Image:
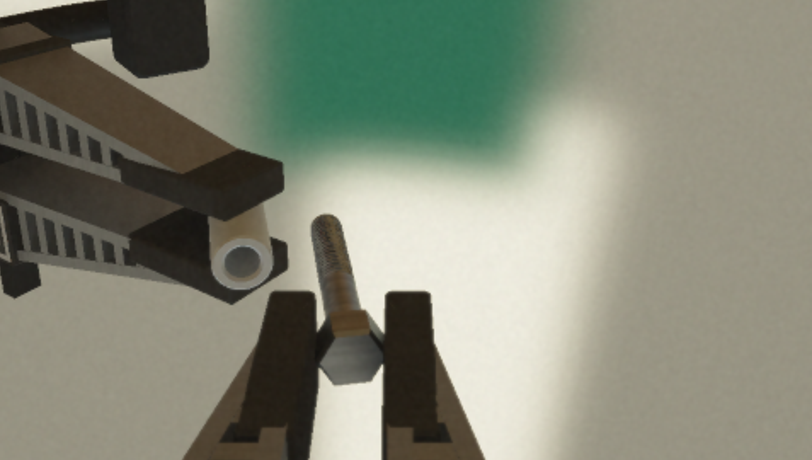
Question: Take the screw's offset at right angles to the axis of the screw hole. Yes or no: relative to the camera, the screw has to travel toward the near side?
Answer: No

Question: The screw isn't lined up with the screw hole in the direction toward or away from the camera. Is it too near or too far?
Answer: Too near

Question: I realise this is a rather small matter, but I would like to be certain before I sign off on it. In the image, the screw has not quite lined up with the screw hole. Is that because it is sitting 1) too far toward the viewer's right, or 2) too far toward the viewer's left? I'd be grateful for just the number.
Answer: 1

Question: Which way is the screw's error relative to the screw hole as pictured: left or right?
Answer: Right

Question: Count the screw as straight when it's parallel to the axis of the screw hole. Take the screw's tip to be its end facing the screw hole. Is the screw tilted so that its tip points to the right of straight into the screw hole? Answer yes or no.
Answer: yes
